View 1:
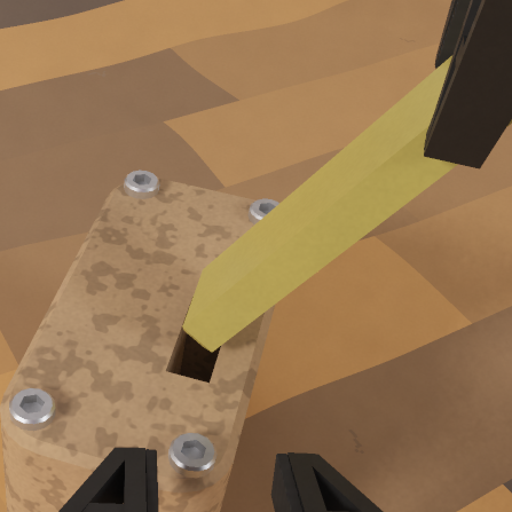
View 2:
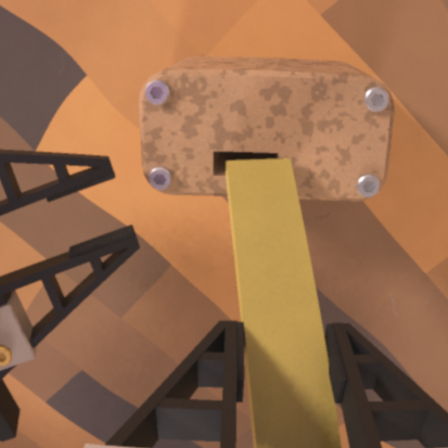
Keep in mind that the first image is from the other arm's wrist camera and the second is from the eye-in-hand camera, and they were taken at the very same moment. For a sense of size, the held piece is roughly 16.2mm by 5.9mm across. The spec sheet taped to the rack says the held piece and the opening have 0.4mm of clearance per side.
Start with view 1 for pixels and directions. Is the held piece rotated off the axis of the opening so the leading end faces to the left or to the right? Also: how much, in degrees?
34° left
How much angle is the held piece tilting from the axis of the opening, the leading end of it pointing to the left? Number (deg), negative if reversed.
+34
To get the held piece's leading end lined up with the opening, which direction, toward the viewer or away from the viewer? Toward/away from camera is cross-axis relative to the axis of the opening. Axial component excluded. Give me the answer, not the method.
toward
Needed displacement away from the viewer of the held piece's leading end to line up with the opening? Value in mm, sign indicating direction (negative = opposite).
-3.2
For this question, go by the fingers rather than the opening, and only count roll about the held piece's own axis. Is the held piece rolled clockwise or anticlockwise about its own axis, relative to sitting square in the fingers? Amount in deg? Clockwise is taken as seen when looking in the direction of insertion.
1° clockwise
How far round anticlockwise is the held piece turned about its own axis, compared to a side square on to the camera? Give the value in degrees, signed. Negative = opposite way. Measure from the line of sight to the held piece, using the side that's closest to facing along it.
+18
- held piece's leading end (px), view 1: (203, 312)
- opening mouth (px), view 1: (200, 337)
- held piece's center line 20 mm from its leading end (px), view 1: (298, 234)
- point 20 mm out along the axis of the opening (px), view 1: (219, 237)
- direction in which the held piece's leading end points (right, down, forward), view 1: [-0.60, 0.52, 0.61]
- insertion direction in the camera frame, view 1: [-0.05, 0.68, 0.73]
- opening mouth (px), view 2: (245, 164)
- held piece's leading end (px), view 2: (257, 164)
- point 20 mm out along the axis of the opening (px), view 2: (242, 189)
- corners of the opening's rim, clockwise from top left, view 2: (212, 151), (278, 153), (277, 177), (213, 175)
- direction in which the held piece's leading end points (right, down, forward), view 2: [-0.08, -0.87, 0.49]
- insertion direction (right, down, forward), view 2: [0.08, -0.46, 0.89]
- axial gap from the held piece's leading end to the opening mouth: 2.4 mm
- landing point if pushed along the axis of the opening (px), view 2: (257, 162)
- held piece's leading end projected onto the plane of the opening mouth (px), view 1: (201, 323)
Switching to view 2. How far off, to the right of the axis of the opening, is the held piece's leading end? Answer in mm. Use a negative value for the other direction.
+3.1
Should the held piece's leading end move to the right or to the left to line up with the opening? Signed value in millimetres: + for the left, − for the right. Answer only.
+3.1
